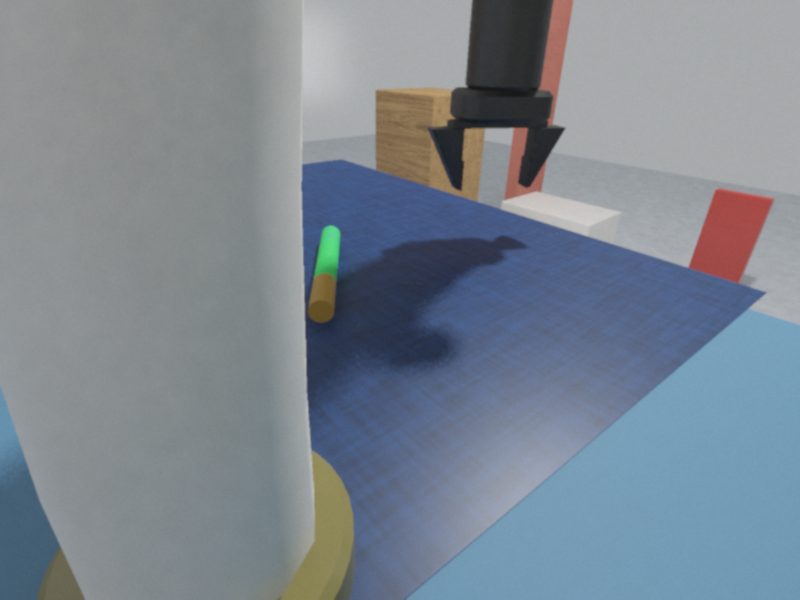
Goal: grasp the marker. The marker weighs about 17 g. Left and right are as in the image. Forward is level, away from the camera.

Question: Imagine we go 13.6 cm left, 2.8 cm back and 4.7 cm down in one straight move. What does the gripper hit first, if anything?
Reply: The marker
